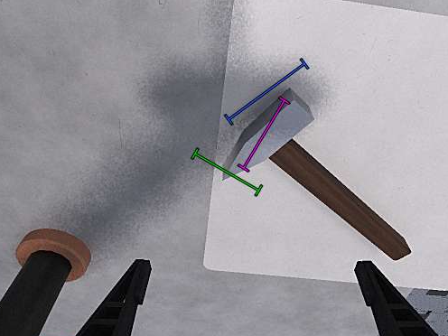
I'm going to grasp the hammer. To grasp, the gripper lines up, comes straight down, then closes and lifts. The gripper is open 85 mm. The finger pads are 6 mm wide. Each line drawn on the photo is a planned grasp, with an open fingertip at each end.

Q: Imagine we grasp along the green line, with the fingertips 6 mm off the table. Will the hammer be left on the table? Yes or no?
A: Yes
